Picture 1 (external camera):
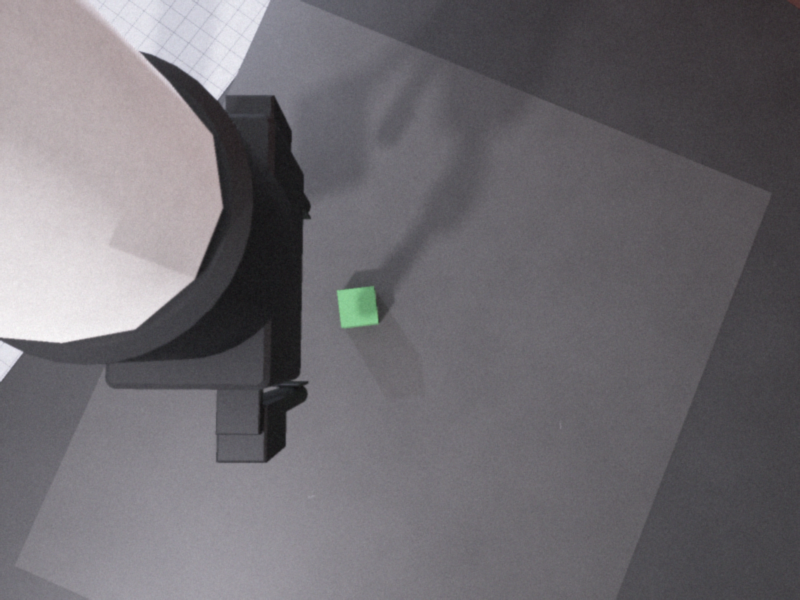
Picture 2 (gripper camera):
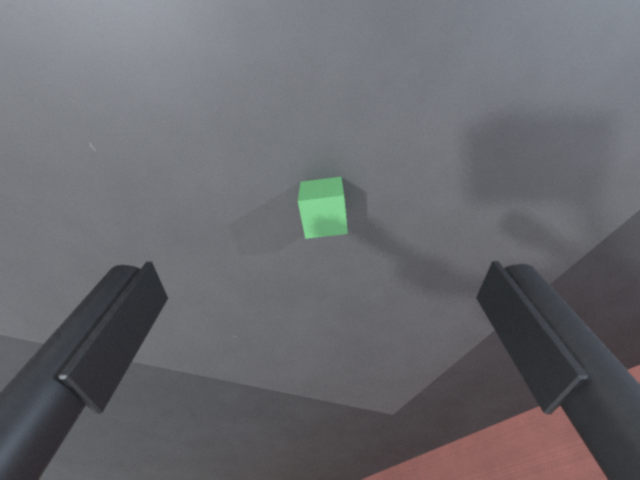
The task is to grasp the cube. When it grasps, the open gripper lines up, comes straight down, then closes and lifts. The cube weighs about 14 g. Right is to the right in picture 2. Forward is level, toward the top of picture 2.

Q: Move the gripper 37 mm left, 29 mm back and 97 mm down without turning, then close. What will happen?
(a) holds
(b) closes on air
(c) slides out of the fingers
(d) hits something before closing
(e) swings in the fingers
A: d

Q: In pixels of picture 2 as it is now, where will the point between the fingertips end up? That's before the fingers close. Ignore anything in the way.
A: (261, 203)
